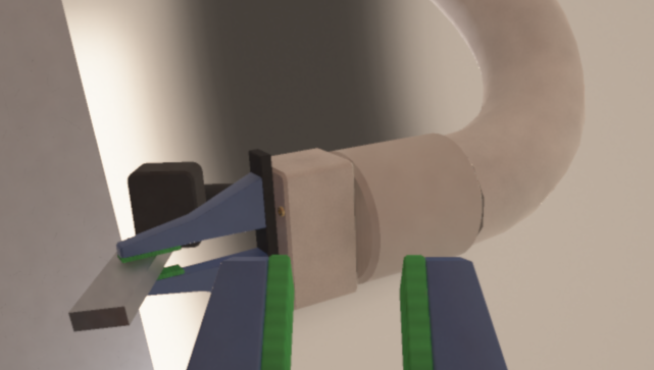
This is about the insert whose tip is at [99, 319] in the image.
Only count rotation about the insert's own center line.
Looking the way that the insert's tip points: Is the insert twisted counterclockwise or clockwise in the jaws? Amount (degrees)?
5 deg clockwise
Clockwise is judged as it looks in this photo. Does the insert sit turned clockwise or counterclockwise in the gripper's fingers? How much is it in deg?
5 deg counterclockwise
